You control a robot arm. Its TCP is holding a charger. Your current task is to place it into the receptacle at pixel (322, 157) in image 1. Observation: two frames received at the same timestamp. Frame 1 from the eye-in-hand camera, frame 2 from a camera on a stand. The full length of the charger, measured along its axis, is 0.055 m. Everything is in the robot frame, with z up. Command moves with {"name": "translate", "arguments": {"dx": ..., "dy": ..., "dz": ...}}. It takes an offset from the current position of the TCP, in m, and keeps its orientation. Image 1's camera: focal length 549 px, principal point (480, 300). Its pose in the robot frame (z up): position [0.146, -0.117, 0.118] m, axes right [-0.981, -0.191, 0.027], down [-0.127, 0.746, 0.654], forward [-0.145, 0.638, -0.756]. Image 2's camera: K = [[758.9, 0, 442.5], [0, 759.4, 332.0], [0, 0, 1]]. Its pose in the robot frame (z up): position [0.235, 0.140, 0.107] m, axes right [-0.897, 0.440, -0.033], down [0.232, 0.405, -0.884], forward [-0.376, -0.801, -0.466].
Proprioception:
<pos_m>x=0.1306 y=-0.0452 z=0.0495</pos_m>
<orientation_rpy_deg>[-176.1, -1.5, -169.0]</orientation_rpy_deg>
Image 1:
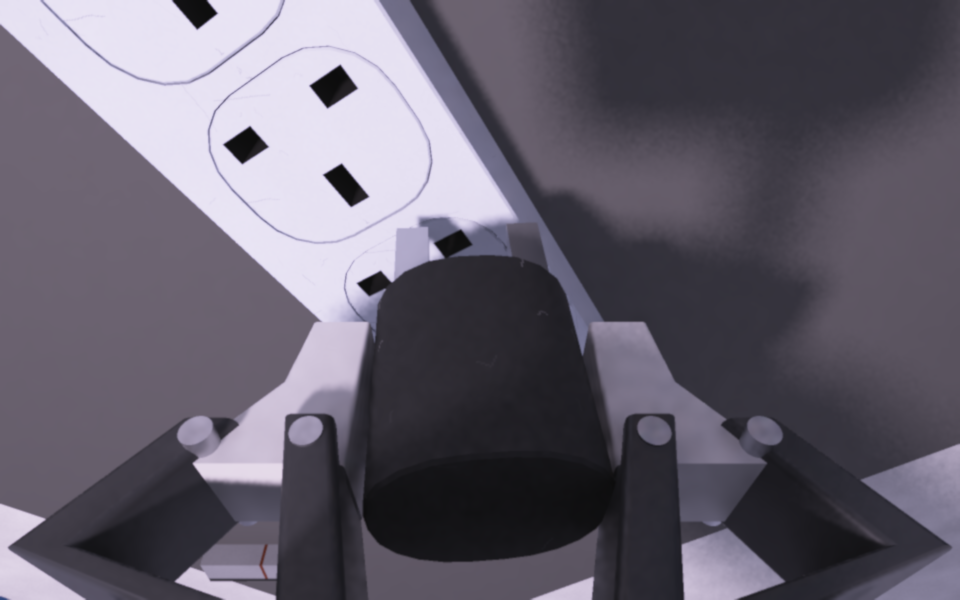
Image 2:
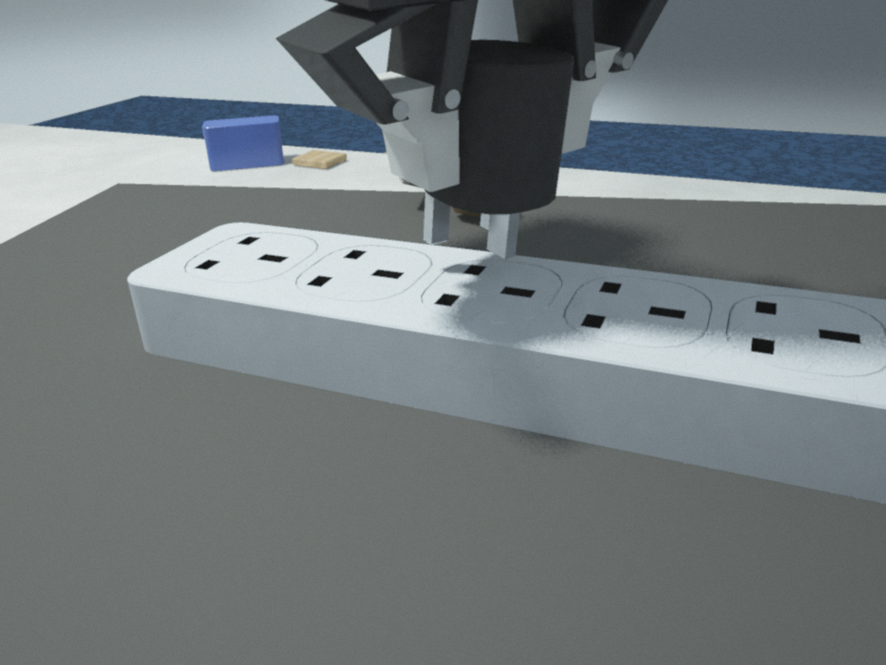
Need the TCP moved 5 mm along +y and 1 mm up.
{"name": "translate", "arguments": {"dx": 0.0000, "dy": 0.0050, "dz": 0.0010}}

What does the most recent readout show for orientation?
[-176.1, -1.5, -169.0]
